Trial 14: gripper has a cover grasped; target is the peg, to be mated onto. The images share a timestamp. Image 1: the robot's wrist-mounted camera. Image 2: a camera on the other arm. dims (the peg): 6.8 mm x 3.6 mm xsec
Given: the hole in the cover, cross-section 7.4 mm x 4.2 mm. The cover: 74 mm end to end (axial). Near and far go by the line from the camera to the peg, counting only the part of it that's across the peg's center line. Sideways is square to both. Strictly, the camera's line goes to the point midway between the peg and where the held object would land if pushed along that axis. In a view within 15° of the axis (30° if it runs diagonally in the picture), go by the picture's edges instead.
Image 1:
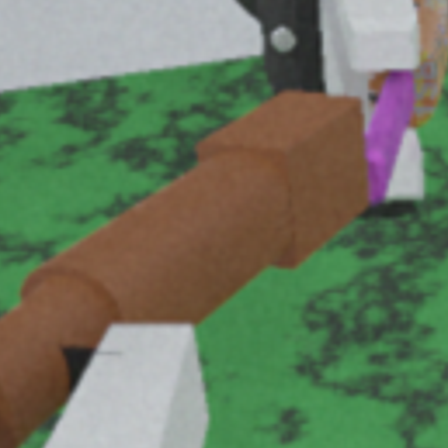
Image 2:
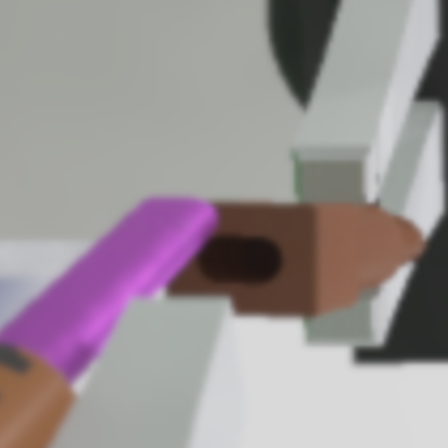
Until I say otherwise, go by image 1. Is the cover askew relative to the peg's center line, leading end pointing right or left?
Right

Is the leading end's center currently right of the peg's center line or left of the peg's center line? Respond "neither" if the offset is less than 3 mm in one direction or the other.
Left

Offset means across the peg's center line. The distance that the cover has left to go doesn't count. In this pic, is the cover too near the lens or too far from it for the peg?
Too near

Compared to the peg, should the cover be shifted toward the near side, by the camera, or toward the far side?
Toward the far side, 2.1 mm.

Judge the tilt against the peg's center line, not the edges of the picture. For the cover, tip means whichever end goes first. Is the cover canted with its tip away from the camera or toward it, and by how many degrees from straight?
Tip toward the camera, 7.9°

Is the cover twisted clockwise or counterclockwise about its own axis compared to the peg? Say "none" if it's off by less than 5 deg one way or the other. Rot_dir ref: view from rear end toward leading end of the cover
none

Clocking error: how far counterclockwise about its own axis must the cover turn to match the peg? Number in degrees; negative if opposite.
-0.8
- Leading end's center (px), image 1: (327, 148)
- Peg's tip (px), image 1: (370, 179)
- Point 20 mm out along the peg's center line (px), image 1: (348, 242)
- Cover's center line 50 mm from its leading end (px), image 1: (74, 332)
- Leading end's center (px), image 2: (239, 259)
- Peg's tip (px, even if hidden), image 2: (179, 214)
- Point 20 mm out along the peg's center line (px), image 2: (241, 153)
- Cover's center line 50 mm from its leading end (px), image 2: (351, 245)
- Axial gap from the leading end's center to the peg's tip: 1.6 mm
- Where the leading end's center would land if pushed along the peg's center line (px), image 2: (234, 265)
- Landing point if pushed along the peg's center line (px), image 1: (329, 144)
